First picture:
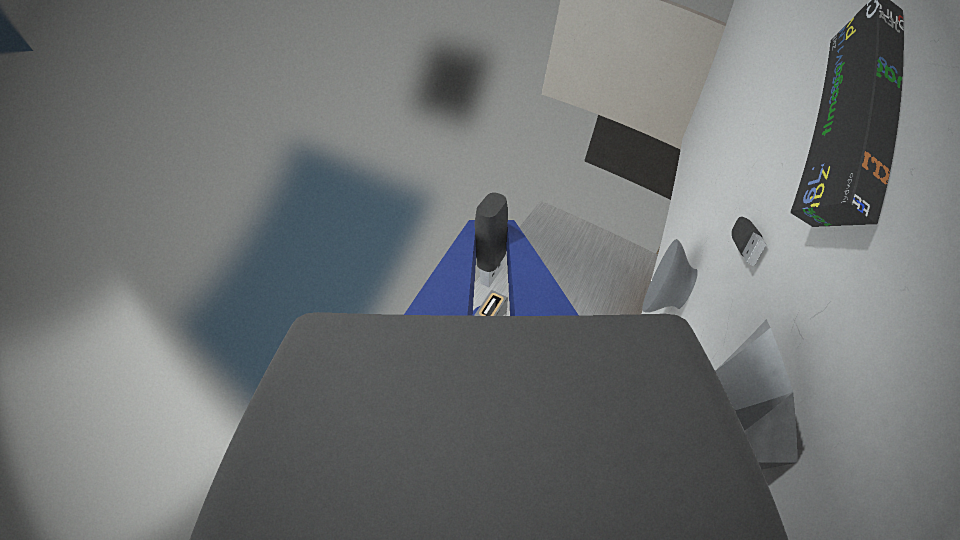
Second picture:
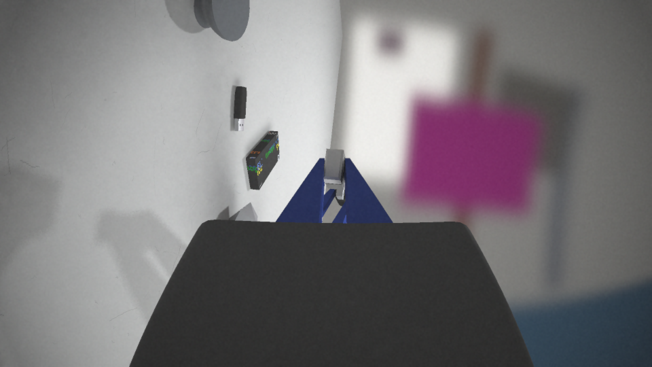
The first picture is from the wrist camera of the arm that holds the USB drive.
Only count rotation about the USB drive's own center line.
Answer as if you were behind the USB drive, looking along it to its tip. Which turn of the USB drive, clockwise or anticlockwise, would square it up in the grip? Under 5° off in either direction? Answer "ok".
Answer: Anticlockwise

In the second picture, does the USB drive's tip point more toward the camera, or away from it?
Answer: Toward
